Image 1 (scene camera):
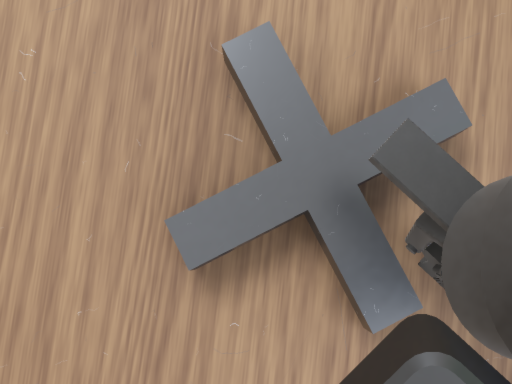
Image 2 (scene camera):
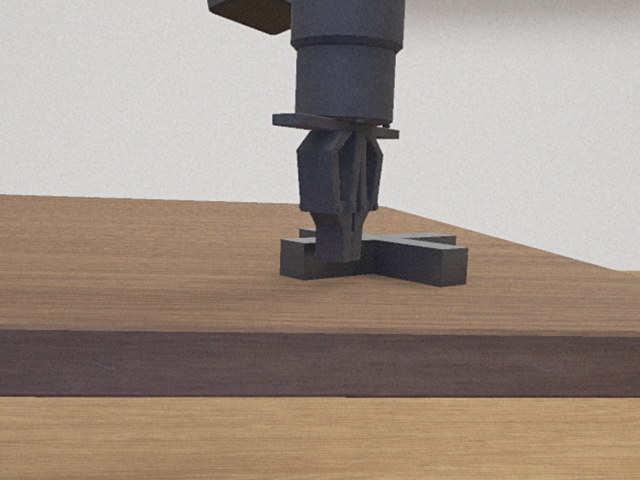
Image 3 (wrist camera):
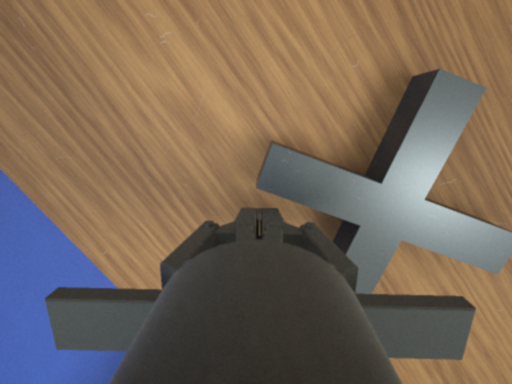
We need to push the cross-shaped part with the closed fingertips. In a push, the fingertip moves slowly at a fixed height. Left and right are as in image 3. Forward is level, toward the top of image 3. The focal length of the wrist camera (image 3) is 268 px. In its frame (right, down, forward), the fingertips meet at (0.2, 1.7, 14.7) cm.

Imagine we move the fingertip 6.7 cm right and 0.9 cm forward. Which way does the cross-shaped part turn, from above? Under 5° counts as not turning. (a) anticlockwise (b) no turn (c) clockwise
b
